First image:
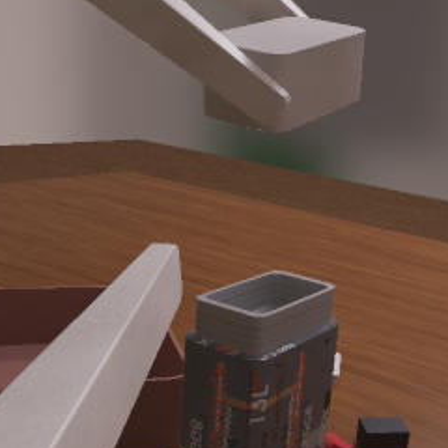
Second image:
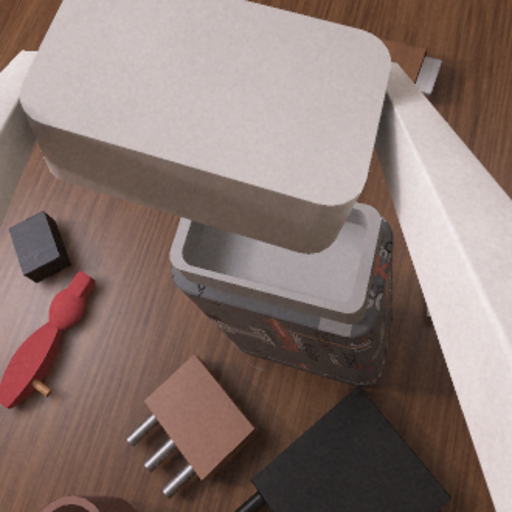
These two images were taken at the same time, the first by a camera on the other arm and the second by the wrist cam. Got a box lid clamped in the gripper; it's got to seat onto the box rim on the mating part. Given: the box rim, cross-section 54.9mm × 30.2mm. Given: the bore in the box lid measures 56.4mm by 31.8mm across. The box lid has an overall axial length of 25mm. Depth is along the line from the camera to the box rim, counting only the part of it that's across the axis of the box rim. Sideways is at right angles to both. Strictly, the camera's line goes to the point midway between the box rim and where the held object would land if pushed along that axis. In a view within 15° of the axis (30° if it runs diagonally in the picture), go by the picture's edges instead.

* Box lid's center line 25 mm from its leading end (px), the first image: [287, 33]
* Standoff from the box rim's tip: 69.0 mm
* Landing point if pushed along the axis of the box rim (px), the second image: [257, 242]
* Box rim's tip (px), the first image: [269, 291]
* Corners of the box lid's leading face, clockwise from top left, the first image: [195, 113], [291, 81], [365, 98], [278, 135]

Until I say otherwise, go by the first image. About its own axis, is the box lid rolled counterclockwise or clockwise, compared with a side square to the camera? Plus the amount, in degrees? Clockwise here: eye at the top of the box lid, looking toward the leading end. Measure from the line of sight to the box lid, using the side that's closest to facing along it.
Clockwise, 33°
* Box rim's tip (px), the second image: [272, 237]
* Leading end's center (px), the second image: [205, 139]

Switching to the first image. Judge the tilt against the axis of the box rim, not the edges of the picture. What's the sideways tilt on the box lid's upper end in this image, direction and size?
Left, 3°

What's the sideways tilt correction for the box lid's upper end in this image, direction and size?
Right, 3°

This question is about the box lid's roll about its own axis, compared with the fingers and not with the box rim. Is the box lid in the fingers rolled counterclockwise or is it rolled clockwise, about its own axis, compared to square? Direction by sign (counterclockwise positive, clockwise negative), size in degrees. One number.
-15
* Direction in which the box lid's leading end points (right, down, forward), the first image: [-0.07, 0.86, 0.50]
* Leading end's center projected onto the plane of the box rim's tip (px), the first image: [270, 288]

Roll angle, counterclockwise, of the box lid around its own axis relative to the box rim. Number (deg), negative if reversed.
0
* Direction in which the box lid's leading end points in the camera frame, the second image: [0.00, 0.49, 0.87]
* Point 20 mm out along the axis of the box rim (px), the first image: [273, 240]
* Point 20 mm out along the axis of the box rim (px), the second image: [262, 213]
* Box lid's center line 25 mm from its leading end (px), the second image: [207, 75]

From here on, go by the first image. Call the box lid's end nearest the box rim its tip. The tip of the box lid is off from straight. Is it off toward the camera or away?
away
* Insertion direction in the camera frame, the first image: [-0.11, 0.95, 0.29]

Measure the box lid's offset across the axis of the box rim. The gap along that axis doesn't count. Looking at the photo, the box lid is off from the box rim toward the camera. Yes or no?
No

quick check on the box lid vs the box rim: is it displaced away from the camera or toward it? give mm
away from the camera, 4.4 mm
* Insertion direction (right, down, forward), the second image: [0.23, 0.47, 0.85]
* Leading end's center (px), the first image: [285, 105]
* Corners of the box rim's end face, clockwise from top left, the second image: [196, 168], [383, 208], [360, 317], [165, 265]

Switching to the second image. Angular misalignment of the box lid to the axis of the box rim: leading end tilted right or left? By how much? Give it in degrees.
Left, 12°

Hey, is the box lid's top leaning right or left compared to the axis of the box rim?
Right
